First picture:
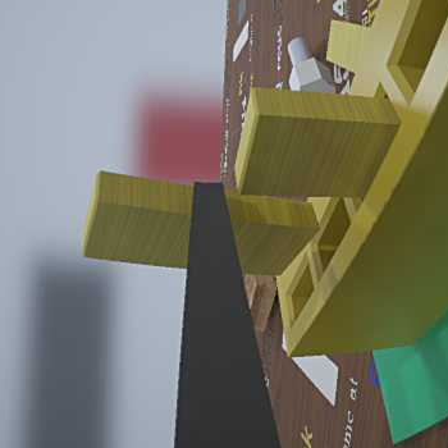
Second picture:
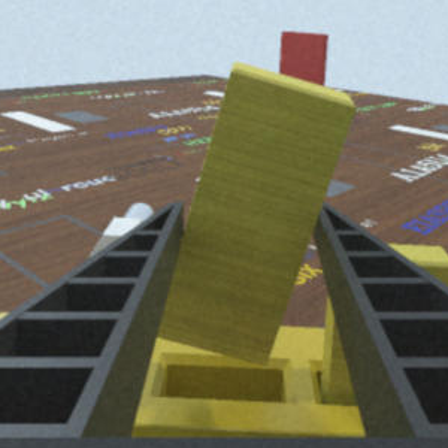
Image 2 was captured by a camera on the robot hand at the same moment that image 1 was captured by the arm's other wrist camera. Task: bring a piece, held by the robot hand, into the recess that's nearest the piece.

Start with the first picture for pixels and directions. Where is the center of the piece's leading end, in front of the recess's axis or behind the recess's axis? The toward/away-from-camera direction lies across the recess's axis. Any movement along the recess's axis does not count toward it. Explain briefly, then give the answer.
The first picture: tip at [297, 241], recess at [328, 234]
The second picture: tip at [211, 339], recess at [224, 376]
Let g be the gap along the axis, d the offset away from the first picture's camera, and s the offset downward in the first picture
s ≈ 2.1 mm
In the first picture it looks 10.2 mm out along the axis: 0.93 g + 0.36 d = 10.2
In the second picture it looks -3.7 mm across the axis (right is positive): -0.81 d - 0.59 s = -3.7
Solving: g = 9.8 mm, d = 3.0 mm
=> Behind

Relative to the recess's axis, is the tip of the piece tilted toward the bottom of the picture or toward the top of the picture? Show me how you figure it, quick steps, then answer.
Tip at [297, 241]
50 mm back along its center line: [149, 224]
If it were straight, that would be at [144, 237]
The difference has a component of 12.3 px toward the top of the picture
At about 3.25 px/mm, that's 12.3 / 3.25 = 3.8 mm
Its tail end leans asin(3.8 / 50) = 4° that way, so its tip points toward the bottom of the picture
=> Down

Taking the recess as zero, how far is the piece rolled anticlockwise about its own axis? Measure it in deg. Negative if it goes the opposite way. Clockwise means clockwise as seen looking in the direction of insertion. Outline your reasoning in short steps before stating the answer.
Across its tip, its midline runs from [294, 230] to [300, 252]
Matched to the recess, that would run from [294, 230] to [300, 252]
So it's rolled about 0°
=> 0

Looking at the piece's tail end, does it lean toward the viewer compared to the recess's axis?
Yes

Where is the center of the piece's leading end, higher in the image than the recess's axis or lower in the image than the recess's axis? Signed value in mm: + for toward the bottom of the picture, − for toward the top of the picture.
+2.1

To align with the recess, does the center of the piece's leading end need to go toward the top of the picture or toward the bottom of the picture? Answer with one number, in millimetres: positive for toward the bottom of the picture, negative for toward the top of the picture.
-2.1
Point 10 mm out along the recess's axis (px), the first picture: [299, 234]
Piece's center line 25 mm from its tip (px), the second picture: [239, 251]
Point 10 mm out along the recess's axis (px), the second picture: [226, 339]
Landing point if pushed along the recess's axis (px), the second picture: [209, 375]
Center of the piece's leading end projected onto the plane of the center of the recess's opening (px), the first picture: [324, 241]

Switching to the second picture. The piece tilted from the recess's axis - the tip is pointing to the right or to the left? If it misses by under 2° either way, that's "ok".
Left

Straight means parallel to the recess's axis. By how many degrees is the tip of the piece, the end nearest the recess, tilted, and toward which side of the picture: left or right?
13° to the left
